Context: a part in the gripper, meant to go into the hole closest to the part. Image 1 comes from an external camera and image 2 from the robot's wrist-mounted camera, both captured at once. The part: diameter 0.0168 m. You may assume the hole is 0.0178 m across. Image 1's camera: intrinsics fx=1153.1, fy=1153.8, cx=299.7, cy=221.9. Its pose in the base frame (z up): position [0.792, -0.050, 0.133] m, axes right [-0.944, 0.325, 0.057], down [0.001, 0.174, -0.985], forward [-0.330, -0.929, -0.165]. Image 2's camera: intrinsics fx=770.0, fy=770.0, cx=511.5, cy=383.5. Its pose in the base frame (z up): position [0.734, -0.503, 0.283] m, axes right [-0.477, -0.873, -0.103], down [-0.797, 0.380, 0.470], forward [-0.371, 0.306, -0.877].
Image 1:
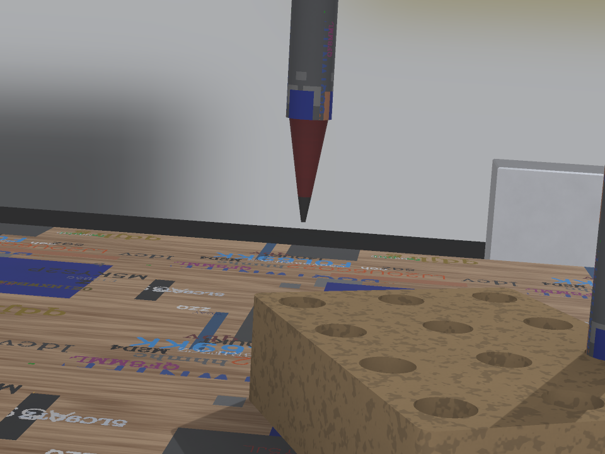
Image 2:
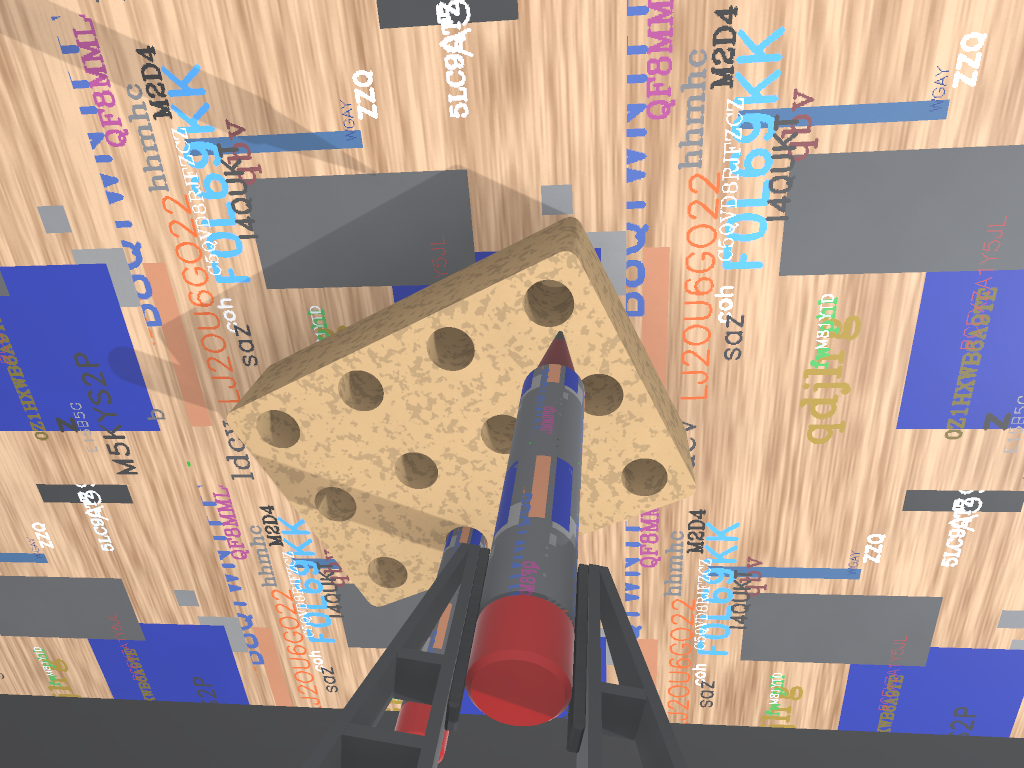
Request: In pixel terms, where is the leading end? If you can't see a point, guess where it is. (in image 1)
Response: (303,222)
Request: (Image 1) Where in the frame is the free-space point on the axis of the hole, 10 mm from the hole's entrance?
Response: (303,275)
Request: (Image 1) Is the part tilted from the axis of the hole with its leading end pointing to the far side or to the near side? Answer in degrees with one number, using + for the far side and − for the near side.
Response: 0.0
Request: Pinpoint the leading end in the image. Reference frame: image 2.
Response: (560,333)
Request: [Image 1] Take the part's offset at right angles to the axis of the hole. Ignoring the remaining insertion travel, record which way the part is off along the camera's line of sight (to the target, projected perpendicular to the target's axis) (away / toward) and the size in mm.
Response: Away, 6 mm
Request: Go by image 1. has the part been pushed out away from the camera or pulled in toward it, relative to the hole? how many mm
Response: pushed out away from the camera, 6 mm
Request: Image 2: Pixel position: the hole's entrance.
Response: (548,303)
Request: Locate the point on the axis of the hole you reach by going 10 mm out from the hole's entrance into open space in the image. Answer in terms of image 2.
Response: (546,314)
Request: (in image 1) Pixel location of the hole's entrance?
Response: (302,302)
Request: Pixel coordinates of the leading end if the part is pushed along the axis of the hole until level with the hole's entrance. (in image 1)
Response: (298,298)
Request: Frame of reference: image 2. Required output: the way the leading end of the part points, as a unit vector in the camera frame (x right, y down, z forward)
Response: [0.10, -0.47, 0.88]
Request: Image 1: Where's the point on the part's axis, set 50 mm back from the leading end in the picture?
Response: (310,87)
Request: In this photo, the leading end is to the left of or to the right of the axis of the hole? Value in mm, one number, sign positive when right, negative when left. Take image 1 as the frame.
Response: -1
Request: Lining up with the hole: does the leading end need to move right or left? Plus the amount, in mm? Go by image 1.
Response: Right, 1 mm
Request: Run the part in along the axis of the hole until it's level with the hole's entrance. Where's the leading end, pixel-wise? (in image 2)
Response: (564,298)
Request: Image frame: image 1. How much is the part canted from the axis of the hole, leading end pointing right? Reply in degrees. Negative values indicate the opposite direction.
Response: 0.3
